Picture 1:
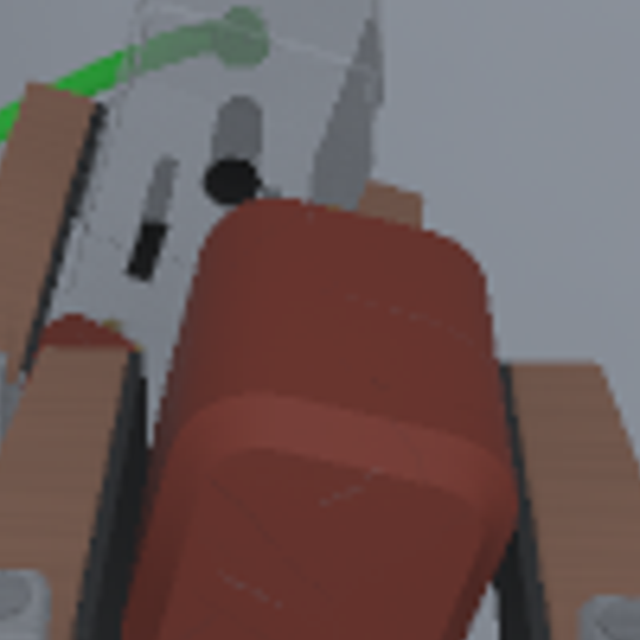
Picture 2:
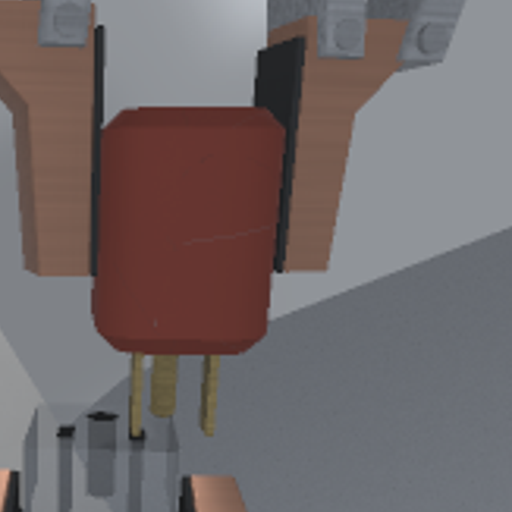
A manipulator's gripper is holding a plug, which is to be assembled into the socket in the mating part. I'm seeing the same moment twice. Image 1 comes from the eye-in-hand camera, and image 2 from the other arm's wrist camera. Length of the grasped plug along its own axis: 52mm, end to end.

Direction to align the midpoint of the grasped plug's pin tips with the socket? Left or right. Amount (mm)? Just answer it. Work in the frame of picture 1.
11 mm left

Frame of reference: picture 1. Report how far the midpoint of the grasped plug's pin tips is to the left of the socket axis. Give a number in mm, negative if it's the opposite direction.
-11

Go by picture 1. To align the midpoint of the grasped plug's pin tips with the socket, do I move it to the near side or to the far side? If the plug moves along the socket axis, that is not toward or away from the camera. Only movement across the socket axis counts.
Near side

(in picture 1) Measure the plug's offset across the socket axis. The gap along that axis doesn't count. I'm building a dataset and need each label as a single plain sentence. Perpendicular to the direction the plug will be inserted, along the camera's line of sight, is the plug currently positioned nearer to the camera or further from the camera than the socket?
It is positioned further from the camera.

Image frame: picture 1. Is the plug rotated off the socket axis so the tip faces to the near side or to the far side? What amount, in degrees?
0°
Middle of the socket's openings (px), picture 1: [215, 229]
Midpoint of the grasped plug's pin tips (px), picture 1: [317, 268]
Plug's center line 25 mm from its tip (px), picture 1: [313, 405]
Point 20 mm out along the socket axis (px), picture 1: [201, 331]
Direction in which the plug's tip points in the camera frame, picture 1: [0.10, -0.52, 0.85]
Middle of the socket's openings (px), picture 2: [102, 425]
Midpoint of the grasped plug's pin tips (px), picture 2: [166, 423]
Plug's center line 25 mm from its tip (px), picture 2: [173, 285]
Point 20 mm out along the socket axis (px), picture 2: [105, 317]
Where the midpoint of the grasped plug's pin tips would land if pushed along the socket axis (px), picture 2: [166, 427]
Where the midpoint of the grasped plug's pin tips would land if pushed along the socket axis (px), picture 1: [317, 263]

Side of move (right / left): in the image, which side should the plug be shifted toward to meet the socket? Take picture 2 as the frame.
Left

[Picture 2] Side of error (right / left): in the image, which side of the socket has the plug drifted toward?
Right
